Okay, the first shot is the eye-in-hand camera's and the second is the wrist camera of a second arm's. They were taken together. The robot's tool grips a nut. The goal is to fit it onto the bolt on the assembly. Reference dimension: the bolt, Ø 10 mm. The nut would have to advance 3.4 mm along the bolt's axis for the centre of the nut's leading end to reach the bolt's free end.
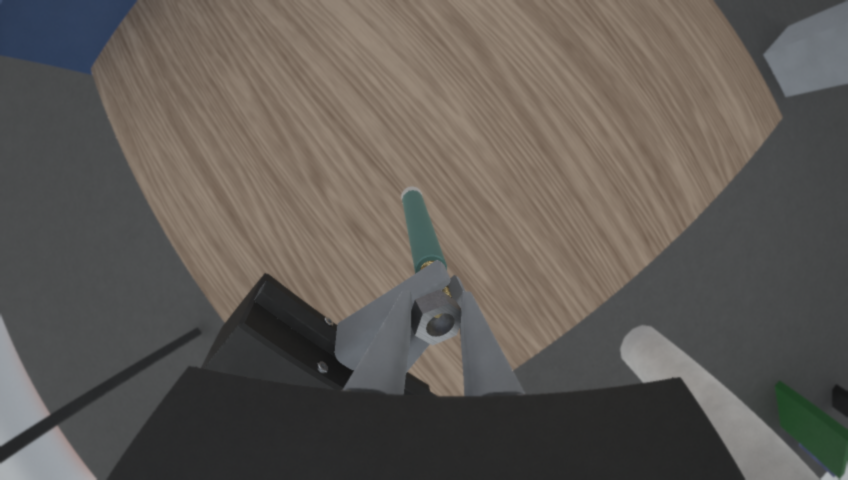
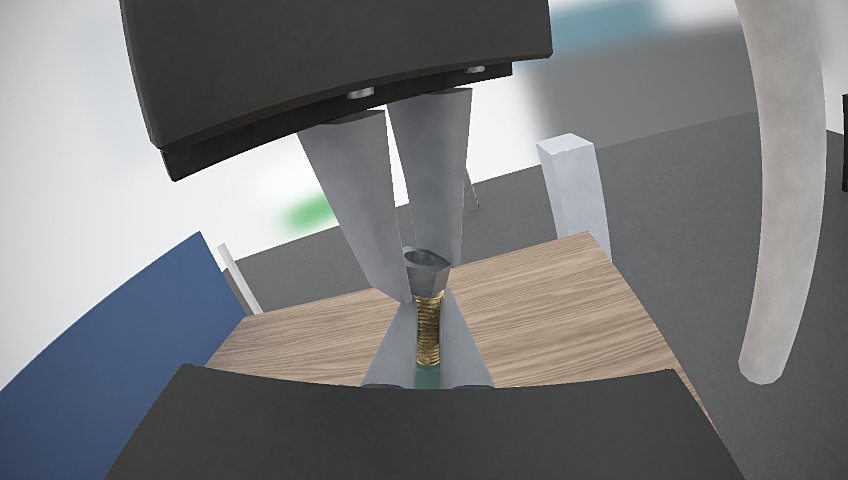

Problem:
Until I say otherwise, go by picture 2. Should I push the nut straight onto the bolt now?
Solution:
No. Tilt the nut's back end 12° left and 7° towards the camera, pivoting on its leading end. Shift the nut 4.2 mm right and 1.4 mm away from the camera. Then slide it straight on.
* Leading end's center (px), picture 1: [431, 310]
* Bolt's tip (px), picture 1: [441, 308]
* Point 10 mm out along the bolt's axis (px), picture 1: [445, 325]
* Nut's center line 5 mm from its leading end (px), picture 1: [436, 318]
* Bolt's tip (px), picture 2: [429, 290]
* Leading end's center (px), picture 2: [415, 283]
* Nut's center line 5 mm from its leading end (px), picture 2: [418, 268]
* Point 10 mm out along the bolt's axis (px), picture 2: [429, 262]
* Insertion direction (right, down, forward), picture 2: [0.00, 0.90, 0.43]
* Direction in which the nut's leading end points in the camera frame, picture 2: [-0.20, 0.93, 0.32]
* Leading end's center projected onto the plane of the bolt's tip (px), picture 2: [415, 292]
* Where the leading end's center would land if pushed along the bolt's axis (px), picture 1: [430, 304]
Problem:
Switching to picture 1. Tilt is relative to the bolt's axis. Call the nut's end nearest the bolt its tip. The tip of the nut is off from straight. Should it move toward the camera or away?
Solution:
away
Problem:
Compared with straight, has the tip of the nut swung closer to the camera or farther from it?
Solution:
closer
